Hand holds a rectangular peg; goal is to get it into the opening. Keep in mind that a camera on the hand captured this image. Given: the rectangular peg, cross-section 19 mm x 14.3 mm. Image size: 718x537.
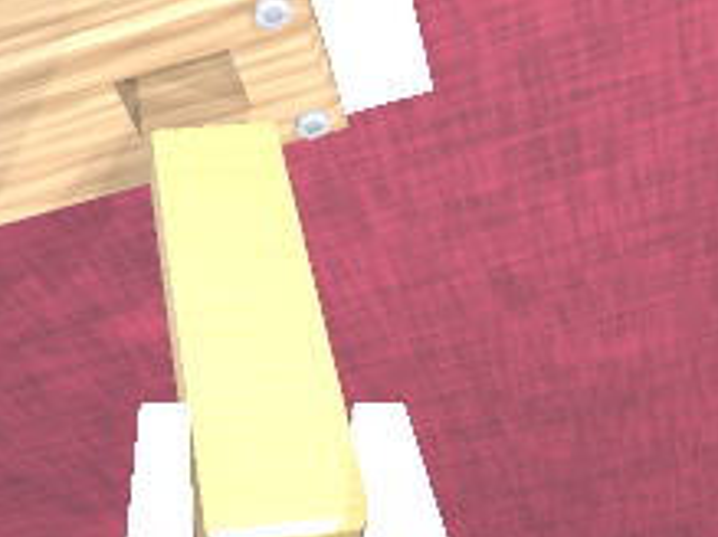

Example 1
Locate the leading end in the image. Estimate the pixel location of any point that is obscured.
[210, 151]
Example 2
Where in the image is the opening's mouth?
[183, 96]
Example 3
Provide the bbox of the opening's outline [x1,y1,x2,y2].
[112, 48, 252, 140]
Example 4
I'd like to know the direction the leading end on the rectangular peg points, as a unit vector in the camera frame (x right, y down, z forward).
[-0.11, -0.70, 0.71]
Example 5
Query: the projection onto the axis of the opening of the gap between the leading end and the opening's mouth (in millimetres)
9
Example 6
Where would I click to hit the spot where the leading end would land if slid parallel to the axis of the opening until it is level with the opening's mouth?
[204, 111]
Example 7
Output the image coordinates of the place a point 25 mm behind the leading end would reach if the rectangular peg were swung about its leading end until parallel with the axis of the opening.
[229, 281]
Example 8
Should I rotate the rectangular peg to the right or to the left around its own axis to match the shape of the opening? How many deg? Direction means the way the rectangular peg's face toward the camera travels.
19° left
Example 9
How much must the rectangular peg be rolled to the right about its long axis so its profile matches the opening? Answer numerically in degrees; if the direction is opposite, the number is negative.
-19
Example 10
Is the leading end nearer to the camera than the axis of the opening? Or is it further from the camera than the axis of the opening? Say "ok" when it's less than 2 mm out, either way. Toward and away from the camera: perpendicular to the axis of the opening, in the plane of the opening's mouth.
further
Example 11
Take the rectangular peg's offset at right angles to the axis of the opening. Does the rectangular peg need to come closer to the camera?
Yes.
